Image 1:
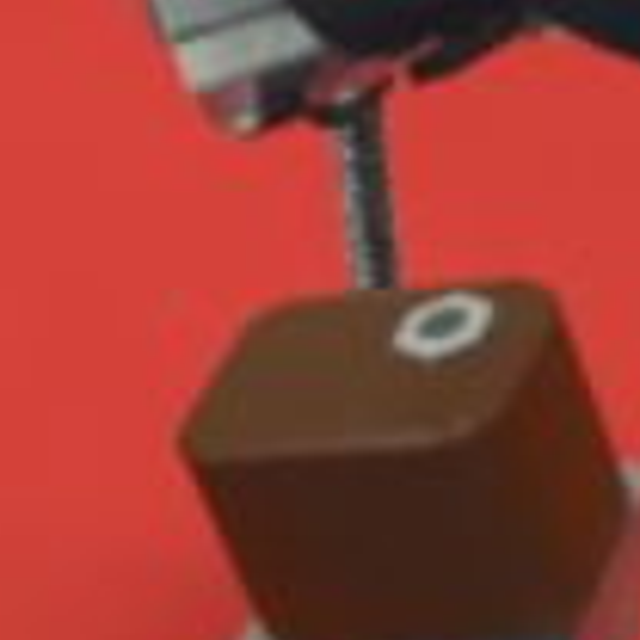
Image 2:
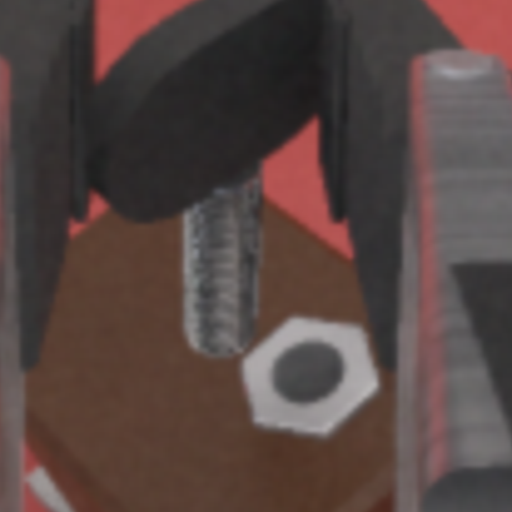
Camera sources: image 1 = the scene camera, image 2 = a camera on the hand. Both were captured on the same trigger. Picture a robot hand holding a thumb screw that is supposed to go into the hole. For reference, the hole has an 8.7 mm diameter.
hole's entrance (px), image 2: (307, 372)
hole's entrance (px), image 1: (441, 323)
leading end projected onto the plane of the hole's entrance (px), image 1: (402, 347)
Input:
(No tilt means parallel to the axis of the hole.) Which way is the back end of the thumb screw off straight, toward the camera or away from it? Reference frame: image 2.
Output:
Toward the camera, by 5.9°.
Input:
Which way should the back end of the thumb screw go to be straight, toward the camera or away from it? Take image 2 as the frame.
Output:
Away from the camera, by 5.9°.
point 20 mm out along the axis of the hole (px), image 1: (399, 217)
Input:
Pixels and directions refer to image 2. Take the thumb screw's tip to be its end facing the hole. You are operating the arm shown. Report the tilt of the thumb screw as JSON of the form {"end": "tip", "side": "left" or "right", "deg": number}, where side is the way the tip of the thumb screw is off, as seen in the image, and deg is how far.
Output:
{"end": "tip", "side": "left", "deg": 12.8}
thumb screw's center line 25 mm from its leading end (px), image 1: (359, 137)
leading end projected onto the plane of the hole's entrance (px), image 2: (243, 383)
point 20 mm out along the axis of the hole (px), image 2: (271, 272)
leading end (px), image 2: (220, 328)
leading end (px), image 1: (378, 287)
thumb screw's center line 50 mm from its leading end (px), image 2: (225, 8)
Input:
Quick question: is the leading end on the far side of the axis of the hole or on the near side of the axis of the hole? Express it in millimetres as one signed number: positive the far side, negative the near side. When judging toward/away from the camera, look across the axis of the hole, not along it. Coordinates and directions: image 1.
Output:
-3
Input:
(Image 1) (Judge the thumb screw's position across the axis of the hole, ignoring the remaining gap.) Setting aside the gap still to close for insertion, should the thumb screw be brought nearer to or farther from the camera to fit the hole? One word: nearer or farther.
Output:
farther
